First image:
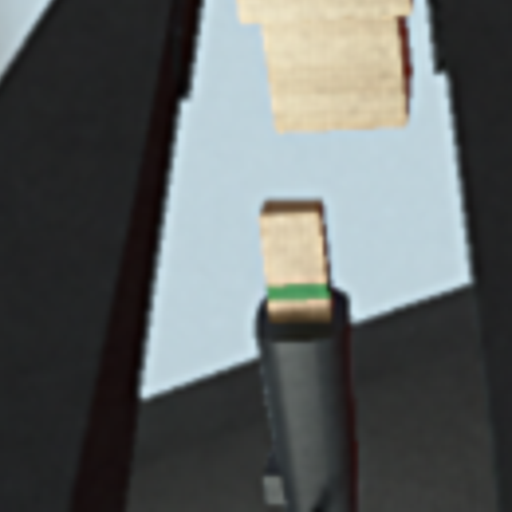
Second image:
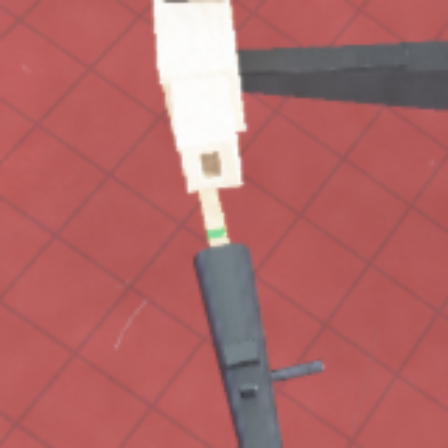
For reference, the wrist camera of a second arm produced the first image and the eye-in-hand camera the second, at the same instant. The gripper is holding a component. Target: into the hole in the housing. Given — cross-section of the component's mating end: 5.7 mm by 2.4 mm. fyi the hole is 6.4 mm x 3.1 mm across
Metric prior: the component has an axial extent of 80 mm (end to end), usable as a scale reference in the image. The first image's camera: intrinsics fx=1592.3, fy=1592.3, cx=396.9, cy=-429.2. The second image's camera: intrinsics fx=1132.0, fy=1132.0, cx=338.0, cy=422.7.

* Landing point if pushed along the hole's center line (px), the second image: [204, 140]
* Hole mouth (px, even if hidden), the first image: [346, 104]
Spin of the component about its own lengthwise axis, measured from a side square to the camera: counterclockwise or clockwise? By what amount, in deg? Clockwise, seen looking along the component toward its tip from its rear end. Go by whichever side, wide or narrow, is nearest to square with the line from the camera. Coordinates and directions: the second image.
Can't tell exactly from this view: somewhere between 17 deg clockwise and 11 deg counterclockwise. I'd look again from closer, or from another side.
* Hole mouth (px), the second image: [210, 166]
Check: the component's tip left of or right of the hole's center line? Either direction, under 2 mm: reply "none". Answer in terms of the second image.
none
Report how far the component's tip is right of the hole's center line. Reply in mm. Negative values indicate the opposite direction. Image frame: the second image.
-0.5
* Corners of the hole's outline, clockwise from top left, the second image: [197, 154], [217, 152], [222, 178], [203, 180]
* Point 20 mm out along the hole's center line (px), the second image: [221, 277]
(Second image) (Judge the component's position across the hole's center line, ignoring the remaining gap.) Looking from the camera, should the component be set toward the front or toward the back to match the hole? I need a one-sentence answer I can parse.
It should be set toward the back.
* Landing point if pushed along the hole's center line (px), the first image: [278, 107]
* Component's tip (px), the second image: [210, 199]
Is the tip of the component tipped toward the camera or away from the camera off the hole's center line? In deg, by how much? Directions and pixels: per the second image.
0 deg
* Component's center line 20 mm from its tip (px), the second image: [234, 317]
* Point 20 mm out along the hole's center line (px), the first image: [367, 290]
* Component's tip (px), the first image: [290, 206]
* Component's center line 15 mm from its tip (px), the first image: [306, 350]
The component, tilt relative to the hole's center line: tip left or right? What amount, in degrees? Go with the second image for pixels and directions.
Left, 5 deg
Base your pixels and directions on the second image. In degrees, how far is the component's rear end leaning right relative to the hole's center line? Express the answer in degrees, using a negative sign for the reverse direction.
+5
